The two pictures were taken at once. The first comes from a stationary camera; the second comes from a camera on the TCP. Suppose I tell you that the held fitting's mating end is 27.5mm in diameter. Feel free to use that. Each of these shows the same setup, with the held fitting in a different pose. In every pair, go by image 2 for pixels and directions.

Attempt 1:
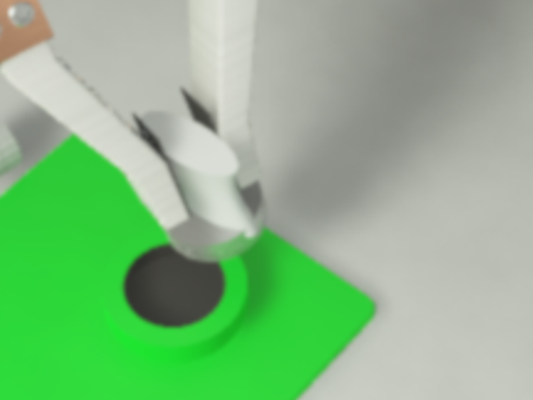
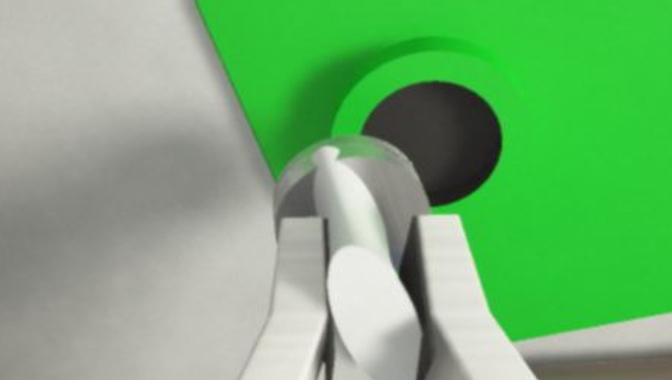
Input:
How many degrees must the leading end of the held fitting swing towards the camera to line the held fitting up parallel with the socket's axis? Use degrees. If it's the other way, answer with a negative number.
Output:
-1
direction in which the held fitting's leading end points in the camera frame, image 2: [-0.06, -0.57, 0.82]

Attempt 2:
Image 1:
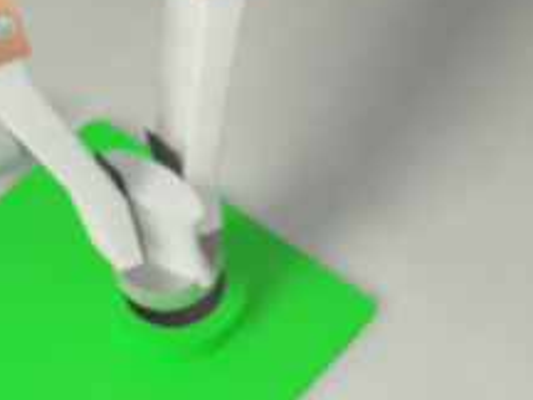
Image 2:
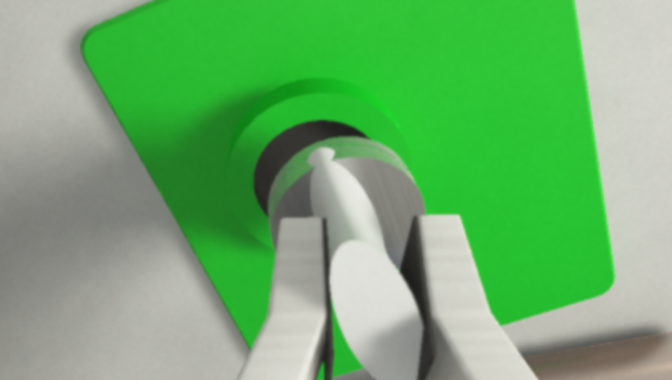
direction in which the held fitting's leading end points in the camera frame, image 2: [-0.09, -0.54, 0.84]

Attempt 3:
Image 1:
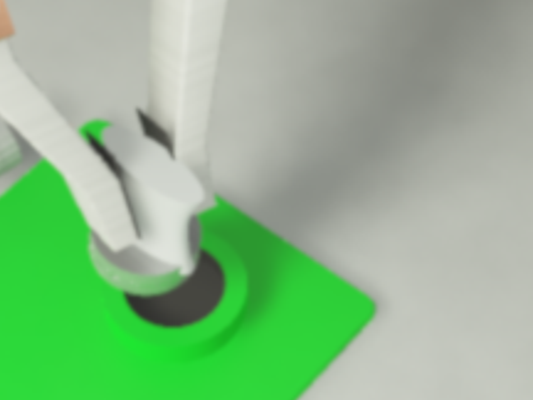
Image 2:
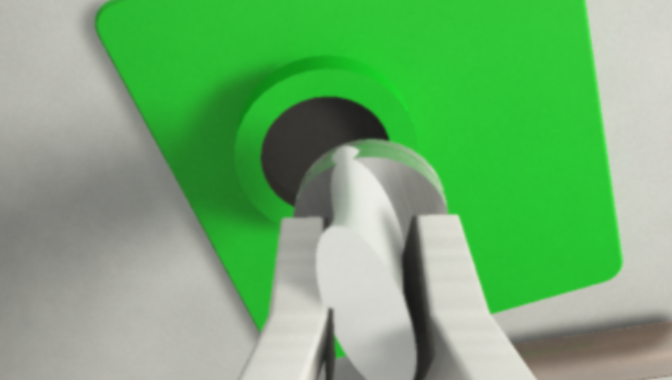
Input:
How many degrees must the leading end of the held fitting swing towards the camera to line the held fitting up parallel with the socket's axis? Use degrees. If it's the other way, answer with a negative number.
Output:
5
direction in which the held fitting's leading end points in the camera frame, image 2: [0.12, -0.49, 0.87]

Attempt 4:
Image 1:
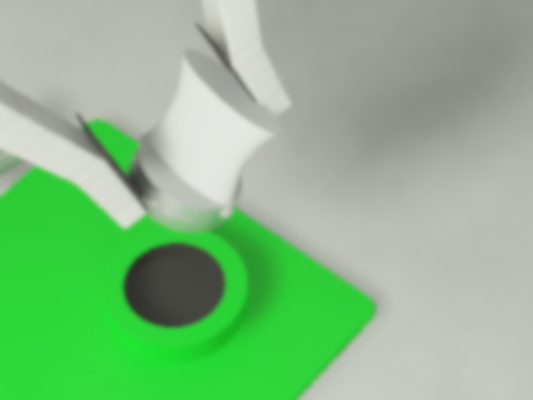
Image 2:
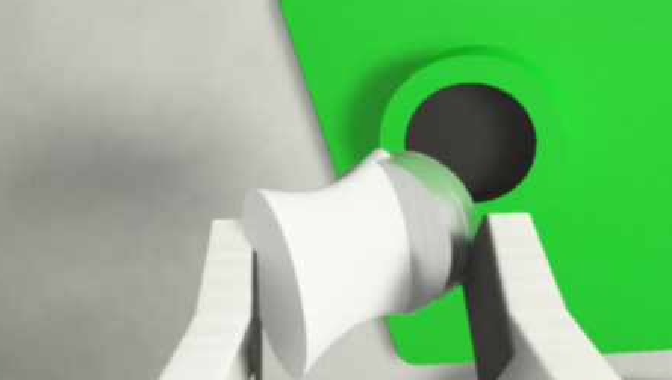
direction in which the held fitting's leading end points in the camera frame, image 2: [0.72, -0.28, 0.63]

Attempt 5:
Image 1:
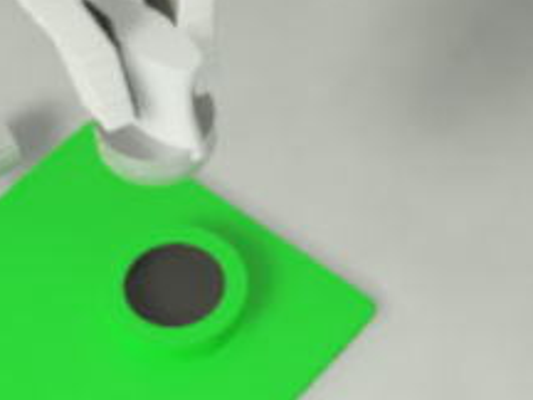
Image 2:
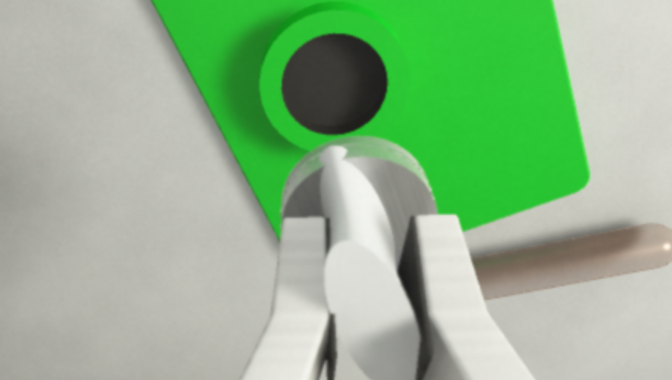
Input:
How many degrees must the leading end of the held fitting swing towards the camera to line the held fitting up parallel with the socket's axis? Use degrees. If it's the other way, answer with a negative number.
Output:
0
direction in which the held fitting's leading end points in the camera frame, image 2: [0.01, -0.55, 0.84]
